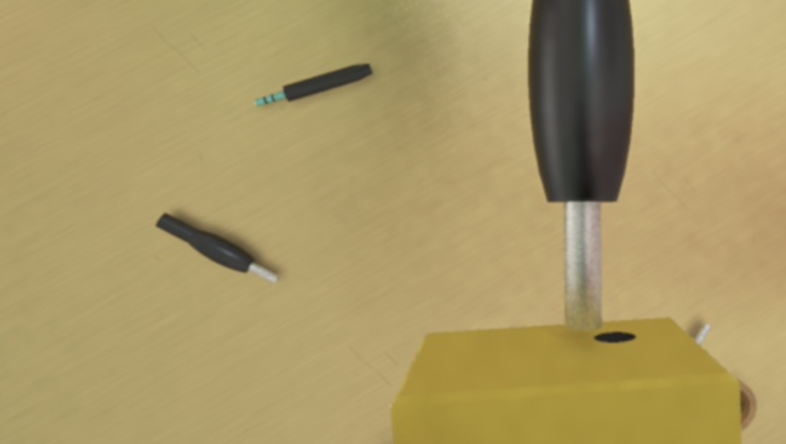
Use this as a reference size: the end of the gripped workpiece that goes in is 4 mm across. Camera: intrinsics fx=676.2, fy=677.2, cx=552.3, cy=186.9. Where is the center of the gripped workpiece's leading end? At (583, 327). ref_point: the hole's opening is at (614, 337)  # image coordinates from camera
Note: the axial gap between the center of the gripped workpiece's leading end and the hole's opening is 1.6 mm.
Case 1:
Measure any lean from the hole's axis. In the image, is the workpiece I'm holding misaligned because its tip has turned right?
No
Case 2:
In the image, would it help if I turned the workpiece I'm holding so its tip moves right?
Yes
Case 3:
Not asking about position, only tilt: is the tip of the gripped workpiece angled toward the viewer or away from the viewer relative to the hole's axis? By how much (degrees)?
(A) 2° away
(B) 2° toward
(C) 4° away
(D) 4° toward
D
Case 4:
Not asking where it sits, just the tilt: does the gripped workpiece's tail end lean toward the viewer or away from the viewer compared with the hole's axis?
Away
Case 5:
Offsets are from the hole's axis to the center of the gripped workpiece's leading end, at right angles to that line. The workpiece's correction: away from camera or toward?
Away from the camera.
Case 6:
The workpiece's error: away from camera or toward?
Toward the camera.
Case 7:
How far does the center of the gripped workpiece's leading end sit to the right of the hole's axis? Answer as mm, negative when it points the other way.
-3.3
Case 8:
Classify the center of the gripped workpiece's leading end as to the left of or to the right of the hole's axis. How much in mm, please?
Left, 3.3 mm
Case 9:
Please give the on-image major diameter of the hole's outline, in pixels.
42 px
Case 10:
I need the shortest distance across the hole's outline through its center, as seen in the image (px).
11 px
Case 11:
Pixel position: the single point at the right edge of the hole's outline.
(636, 336)
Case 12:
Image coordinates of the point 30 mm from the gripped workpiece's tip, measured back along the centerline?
(580, 44)
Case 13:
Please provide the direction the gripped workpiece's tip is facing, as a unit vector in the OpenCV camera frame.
[0.01, 1.00, -0.03]
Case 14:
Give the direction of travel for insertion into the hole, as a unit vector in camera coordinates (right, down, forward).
[0.05, 1.00, 0.04]
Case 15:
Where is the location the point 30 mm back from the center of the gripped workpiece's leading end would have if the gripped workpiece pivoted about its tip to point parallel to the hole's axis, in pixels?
(569, 40)
